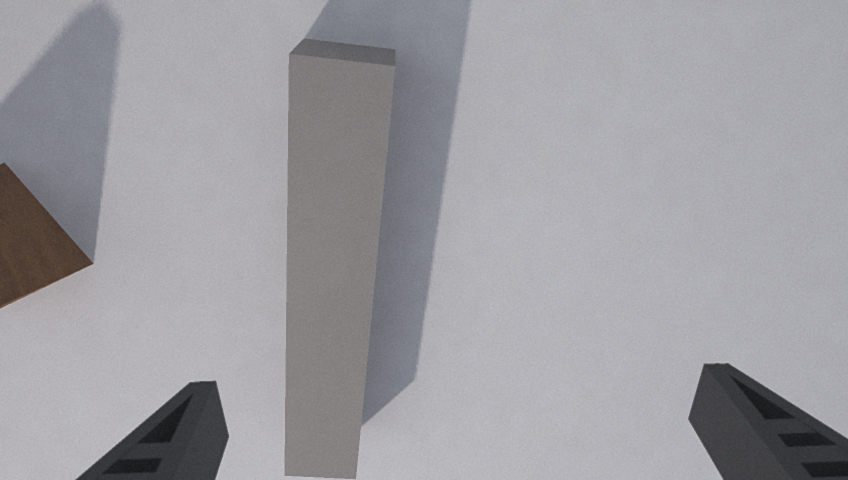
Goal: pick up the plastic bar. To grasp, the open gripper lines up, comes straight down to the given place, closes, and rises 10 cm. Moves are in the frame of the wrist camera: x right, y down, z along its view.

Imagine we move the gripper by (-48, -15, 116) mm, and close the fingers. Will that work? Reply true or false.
true
